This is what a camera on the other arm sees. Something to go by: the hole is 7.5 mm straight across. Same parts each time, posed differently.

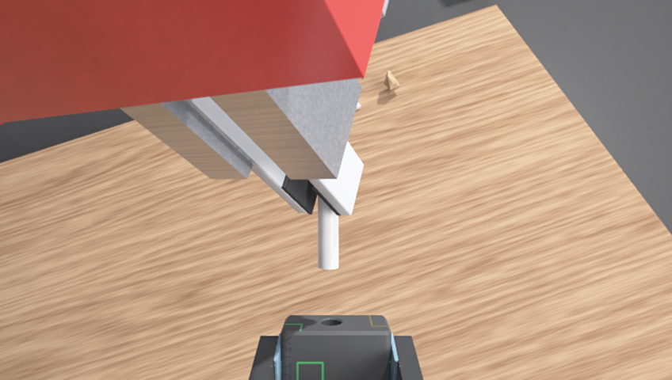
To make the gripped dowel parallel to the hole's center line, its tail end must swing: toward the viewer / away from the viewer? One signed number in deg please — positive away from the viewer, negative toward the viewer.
0.0
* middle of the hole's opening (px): x=331, y=321
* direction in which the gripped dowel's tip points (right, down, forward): [0.00, 1.00, 0.02]

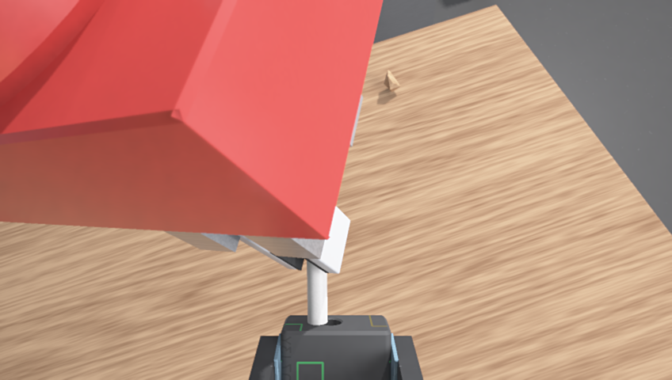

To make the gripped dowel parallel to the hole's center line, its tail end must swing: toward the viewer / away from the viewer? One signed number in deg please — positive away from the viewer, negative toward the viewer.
-0.4
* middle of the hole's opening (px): x=331, y=321
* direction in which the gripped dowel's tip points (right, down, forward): [0.02, 1.00, 0.01]

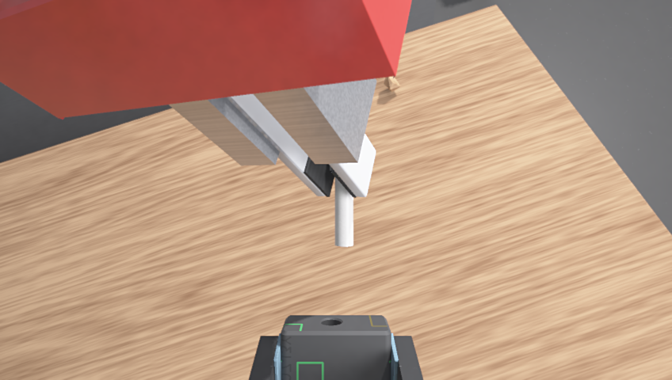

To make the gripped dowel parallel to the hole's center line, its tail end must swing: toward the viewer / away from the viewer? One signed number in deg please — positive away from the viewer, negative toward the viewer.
0.0
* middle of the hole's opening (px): x=331, y=321
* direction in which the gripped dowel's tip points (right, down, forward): [0.00, 1.00, 0.02]

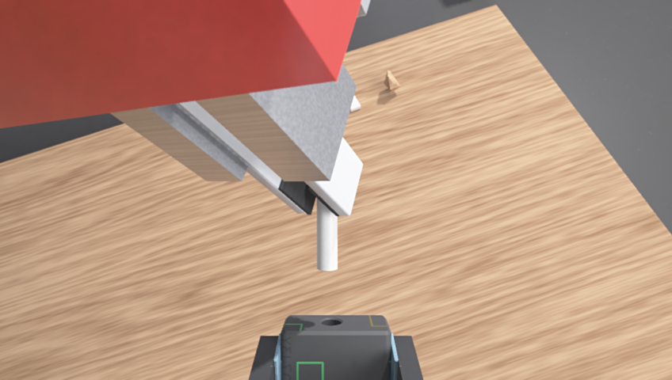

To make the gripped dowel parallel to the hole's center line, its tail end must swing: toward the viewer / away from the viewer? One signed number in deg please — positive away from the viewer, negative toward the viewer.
0.0
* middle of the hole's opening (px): x=331, y=321
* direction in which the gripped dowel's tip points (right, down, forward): [0.00, 1.00, 0.02]

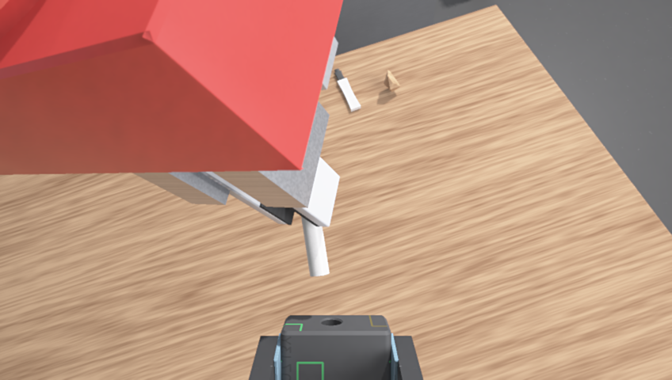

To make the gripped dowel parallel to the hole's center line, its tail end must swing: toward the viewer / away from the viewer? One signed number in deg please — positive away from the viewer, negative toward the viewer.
-5.3
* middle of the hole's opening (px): x=331, y=321
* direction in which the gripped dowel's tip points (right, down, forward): [0.15, 0.99, -0.07]

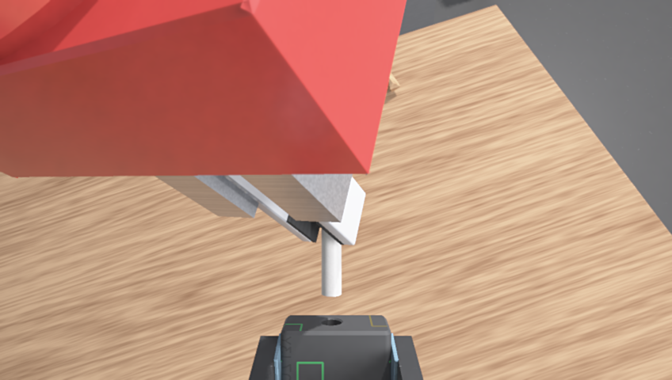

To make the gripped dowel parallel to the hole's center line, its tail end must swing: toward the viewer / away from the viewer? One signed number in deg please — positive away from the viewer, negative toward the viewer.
0.0
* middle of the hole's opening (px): x=331, y=321
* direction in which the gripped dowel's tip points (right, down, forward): [0.00, 1.00, 0.02]

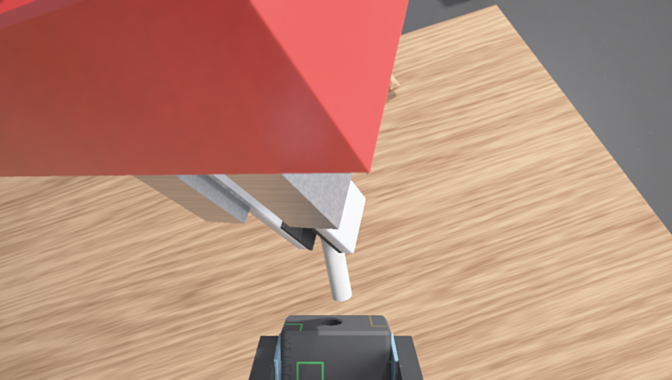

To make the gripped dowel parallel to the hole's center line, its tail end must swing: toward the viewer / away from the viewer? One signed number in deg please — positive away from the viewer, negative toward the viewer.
19.1
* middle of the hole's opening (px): x=331, y=321
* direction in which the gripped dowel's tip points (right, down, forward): [0.16, 0.93, 0.34]

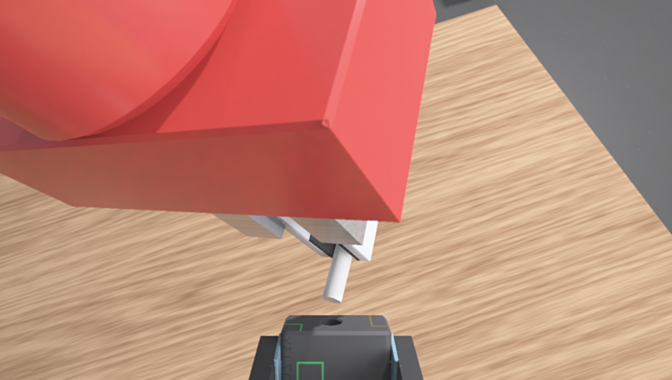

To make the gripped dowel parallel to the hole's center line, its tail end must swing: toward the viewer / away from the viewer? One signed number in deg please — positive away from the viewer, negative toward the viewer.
-30.1
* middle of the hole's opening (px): x=331, y=321
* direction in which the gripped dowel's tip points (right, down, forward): [-0.24, 0.85, -0.47]
